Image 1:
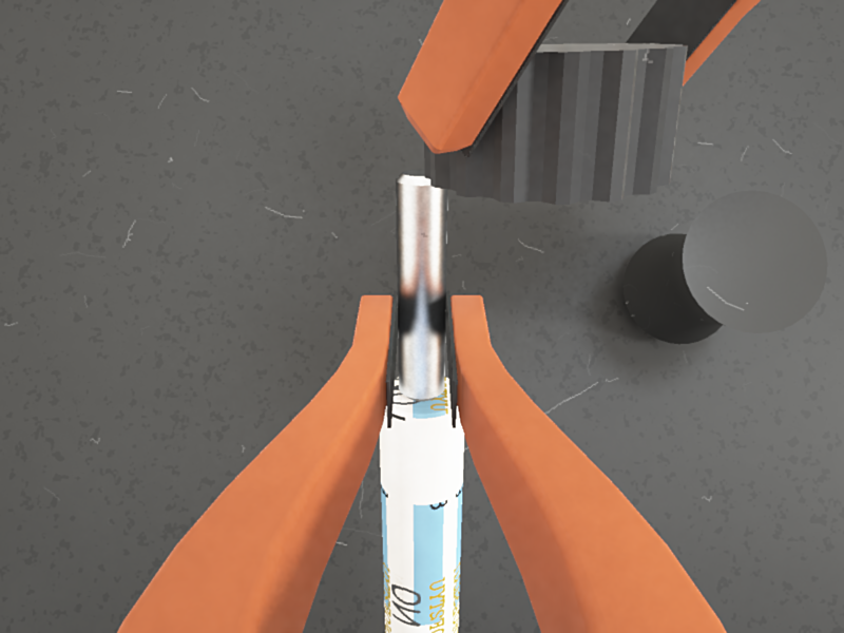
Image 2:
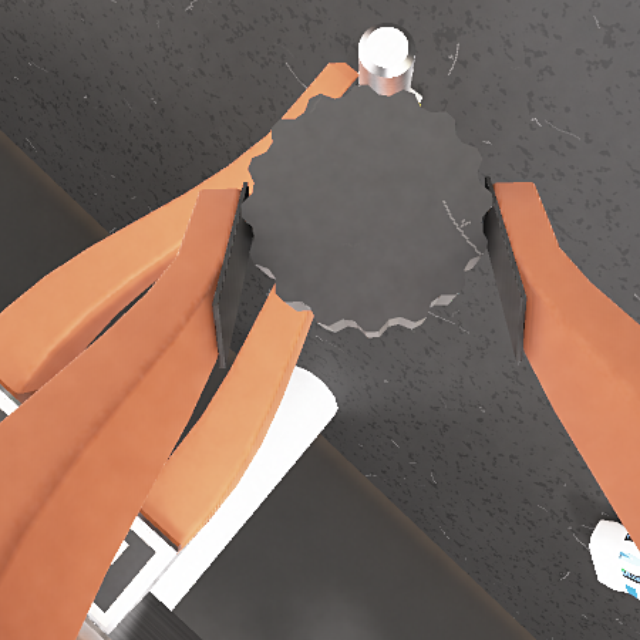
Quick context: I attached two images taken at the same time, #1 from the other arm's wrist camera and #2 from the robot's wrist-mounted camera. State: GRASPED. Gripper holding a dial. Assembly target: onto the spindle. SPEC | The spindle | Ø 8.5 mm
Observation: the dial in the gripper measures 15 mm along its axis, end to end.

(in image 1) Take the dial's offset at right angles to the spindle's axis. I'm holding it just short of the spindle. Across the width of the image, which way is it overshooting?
To the right.
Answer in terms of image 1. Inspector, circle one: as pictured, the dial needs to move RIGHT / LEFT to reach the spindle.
Left
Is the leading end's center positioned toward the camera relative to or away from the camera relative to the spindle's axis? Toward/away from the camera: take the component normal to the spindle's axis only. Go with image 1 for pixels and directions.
Toward
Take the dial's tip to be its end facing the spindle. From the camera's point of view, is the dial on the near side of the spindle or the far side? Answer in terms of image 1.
The near side.
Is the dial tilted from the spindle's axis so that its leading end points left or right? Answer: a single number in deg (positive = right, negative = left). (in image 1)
1.3
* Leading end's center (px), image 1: (543, 175)
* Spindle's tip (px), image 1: (421, 172)
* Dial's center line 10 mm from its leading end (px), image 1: (548, 92)
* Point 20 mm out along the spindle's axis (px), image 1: (421, 38)
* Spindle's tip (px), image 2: (387, 47)
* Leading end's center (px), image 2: (368, 225)
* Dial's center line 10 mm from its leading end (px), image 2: (367, 212)
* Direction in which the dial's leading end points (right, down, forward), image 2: [0.02, 0.18, 0.98]
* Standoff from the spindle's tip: 4 mm
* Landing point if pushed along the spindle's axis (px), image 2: (368, 230)
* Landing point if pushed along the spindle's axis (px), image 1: (541, 207)
